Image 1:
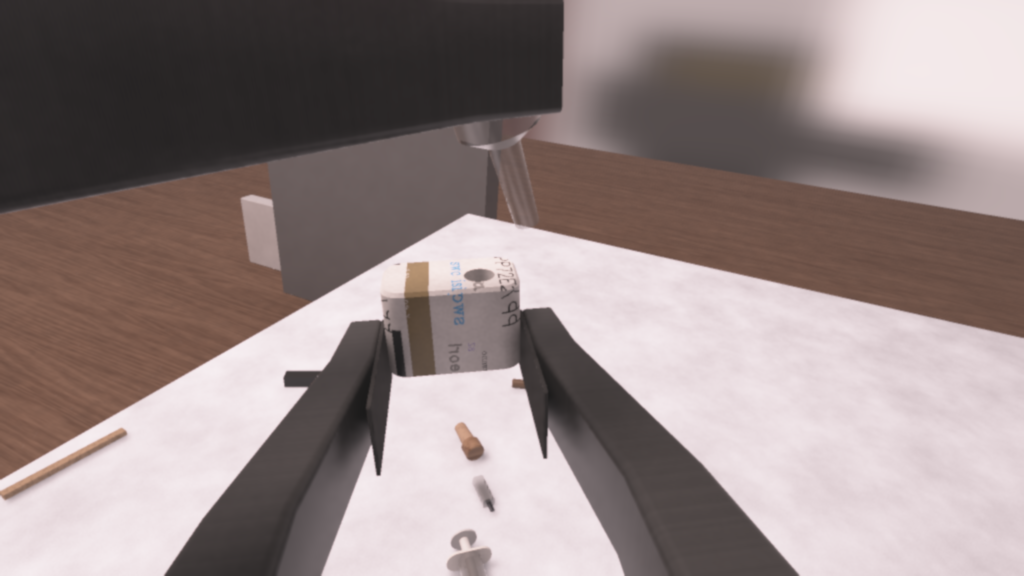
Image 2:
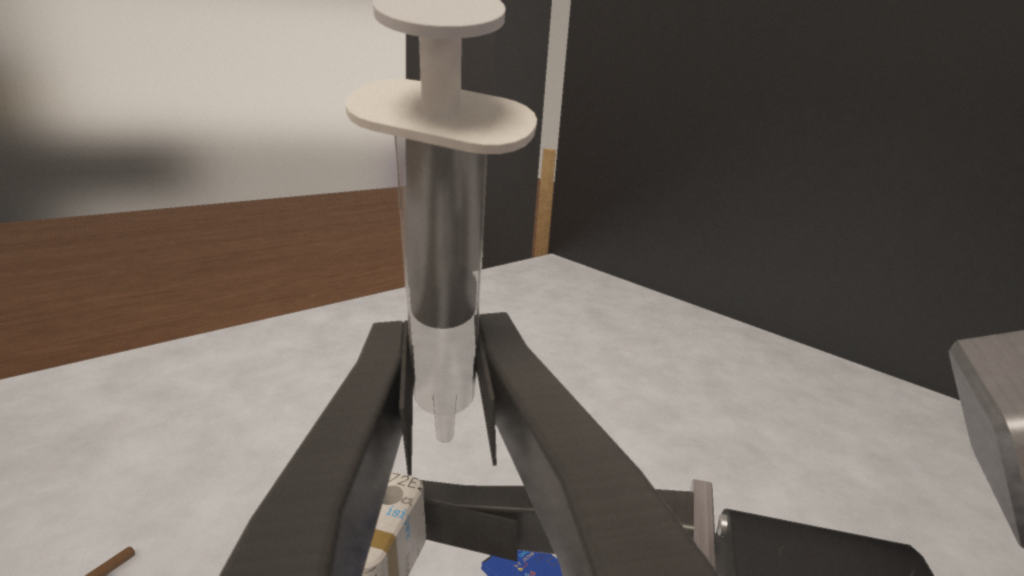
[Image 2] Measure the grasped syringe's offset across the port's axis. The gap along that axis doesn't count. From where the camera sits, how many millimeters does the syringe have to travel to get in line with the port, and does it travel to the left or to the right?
15 mm, to the left
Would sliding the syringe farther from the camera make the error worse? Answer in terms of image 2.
Yes
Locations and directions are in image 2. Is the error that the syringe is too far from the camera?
Yes
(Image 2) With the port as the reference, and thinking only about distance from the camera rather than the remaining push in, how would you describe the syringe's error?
Further from the camera than the target
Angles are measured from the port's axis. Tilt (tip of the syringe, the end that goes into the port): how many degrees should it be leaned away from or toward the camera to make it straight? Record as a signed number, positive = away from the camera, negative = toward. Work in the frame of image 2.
-17.4°
